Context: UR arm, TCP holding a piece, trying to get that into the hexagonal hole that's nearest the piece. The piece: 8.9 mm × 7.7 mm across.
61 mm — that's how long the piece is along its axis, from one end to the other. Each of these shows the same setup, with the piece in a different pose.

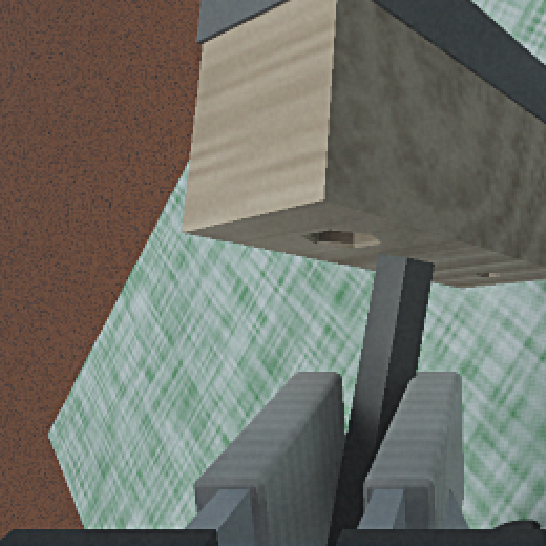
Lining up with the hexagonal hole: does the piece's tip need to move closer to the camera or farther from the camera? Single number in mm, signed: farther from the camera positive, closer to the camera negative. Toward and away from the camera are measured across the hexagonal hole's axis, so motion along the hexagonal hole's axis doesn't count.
+4.1
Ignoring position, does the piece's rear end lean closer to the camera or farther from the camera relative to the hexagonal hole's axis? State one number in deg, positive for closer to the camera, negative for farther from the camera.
-6
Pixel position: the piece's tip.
(406, 260)
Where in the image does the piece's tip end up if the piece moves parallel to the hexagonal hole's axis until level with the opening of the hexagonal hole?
(407, 236)

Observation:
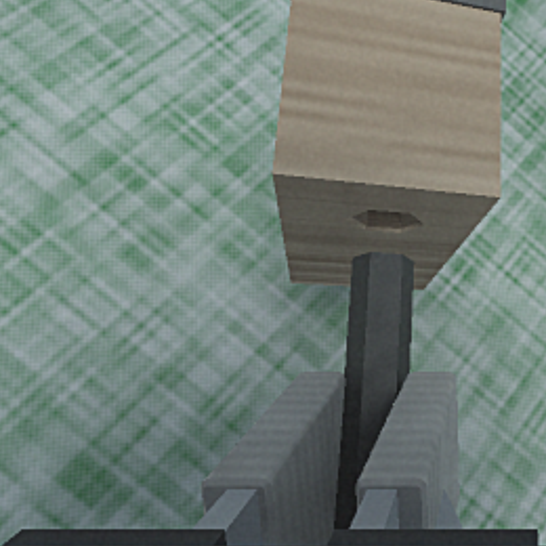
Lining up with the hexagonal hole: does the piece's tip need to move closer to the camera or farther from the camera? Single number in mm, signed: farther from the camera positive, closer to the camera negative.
-0.1
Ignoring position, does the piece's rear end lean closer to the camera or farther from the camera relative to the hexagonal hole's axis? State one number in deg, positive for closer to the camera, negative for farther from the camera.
0
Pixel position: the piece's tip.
(383, 259)
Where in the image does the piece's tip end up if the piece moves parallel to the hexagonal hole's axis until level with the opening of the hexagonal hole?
(385, 222)

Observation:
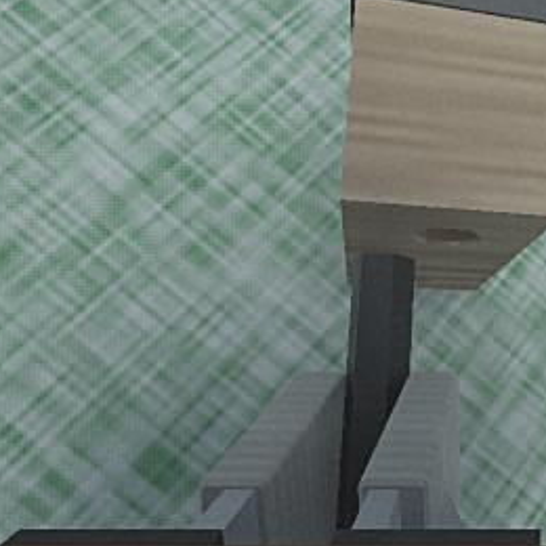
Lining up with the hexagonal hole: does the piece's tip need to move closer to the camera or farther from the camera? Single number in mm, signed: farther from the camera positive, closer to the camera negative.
+1.1
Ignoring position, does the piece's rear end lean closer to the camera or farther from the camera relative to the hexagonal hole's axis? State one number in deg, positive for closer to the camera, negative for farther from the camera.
0
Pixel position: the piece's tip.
(384, 258)
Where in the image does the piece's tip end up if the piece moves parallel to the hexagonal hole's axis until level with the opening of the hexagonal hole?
(385, 232)

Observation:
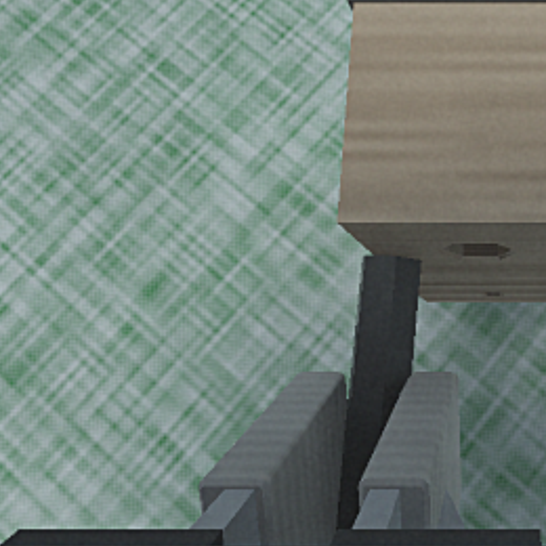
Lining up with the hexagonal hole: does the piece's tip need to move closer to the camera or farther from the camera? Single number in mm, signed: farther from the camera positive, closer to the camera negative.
-3.5
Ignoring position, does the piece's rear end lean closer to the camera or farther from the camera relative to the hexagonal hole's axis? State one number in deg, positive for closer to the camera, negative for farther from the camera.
-6
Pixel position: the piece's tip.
(391, 259)
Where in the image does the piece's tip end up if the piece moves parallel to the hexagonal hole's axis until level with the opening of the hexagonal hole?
(391, 254)

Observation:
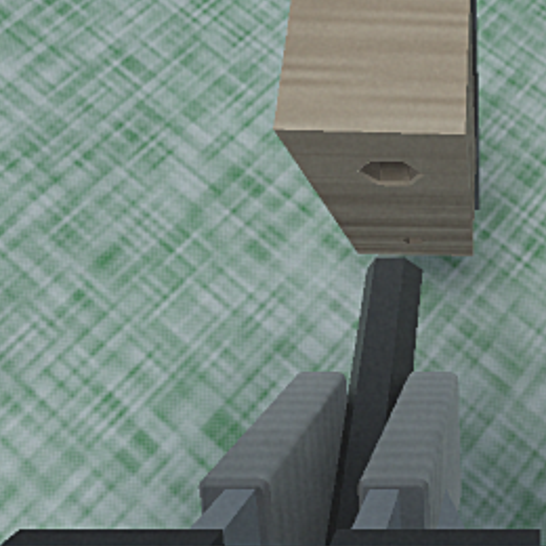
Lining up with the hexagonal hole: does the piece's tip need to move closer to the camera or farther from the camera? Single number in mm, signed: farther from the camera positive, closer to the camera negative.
+4.7
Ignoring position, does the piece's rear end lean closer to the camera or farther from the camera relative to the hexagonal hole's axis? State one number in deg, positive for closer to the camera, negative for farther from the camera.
+13
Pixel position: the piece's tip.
(394, 269)
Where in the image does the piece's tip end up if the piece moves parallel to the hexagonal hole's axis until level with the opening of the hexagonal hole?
(401, 163)

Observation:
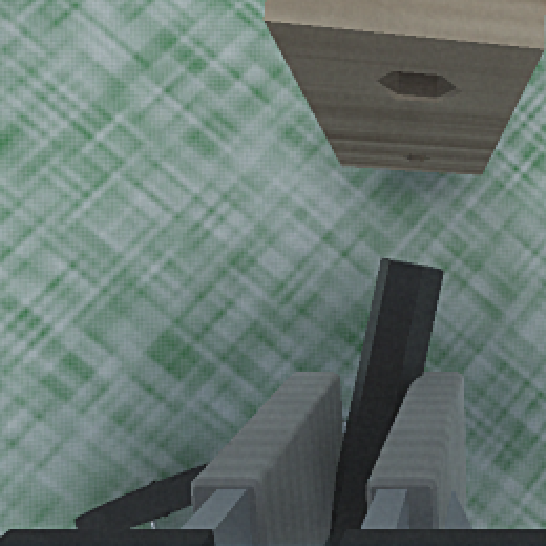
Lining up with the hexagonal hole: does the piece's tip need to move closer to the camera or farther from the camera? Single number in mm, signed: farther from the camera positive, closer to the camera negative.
-8.0
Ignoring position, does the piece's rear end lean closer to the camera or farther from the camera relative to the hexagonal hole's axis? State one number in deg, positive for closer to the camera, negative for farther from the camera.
-6
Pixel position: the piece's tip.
(412, 263)
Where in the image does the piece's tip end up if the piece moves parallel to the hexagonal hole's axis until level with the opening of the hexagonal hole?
(419, 108)

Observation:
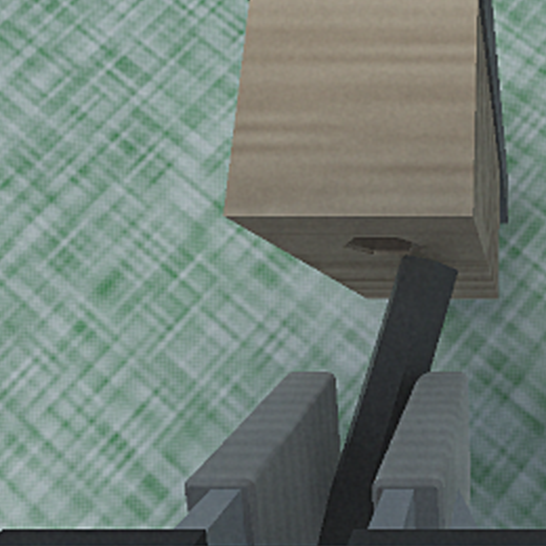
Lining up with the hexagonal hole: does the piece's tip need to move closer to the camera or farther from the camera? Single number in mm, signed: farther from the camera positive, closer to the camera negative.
-3.2
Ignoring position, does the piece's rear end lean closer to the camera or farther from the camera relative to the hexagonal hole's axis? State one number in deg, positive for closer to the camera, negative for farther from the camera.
-3
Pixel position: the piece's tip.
(429, 264)
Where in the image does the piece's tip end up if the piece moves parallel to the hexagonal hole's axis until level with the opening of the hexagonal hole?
(430, 253)
